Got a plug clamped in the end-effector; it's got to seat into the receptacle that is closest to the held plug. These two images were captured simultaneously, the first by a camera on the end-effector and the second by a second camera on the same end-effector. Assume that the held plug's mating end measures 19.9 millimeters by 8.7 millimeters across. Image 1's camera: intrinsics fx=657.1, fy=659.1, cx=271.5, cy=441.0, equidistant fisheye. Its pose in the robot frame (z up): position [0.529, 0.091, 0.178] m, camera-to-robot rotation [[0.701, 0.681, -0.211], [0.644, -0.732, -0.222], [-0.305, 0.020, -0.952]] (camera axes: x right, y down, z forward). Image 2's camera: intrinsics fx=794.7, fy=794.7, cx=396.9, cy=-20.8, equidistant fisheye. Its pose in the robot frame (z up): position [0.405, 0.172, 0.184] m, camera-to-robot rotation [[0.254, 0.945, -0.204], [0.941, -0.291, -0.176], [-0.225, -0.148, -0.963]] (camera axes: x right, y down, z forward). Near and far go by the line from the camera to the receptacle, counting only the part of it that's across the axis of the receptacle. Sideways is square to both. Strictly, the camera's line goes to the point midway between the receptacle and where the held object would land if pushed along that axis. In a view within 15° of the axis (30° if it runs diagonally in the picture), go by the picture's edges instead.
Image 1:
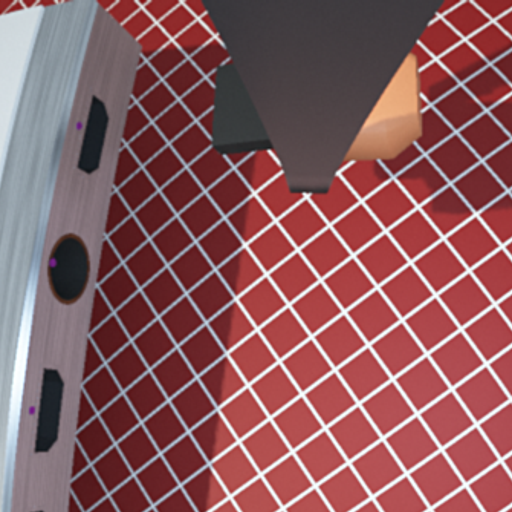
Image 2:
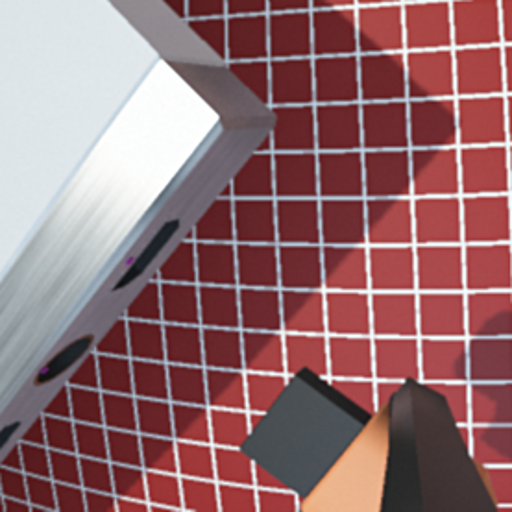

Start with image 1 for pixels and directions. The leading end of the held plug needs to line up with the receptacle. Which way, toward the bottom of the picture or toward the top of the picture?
Down
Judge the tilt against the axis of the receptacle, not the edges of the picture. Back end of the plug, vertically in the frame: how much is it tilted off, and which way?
6°, up
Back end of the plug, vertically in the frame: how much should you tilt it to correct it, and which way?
6°, down
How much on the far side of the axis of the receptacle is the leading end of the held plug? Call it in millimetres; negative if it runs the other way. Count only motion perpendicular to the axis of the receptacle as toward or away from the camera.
-7
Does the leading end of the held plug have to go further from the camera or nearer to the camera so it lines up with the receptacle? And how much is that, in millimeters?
7 mm further
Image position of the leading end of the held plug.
(221, 113)
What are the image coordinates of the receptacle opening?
(94, 136)
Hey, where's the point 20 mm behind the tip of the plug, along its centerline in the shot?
(310, 102)
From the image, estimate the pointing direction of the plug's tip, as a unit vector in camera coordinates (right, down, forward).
[-0.95, -0.04, 0.31]
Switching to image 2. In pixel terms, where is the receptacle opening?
(148, 254)
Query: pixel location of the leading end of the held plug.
(274, 404)
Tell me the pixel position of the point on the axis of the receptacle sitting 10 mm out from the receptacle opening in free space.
(183, 290)
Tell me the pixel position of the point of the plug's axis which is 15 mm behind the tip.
(341, 455)
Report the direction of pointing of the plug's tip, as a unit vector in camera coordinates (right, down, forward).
[-0.81, -0.53, 0.27]
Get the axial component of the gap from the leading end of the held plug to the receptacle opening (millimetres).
38
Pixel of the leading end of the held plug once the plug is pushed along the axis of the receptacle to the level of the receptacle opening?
(129, 259)
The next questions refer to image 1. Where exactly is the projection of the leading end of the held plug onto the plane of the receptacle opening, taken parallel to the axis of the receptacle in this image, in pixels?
(78, 123)
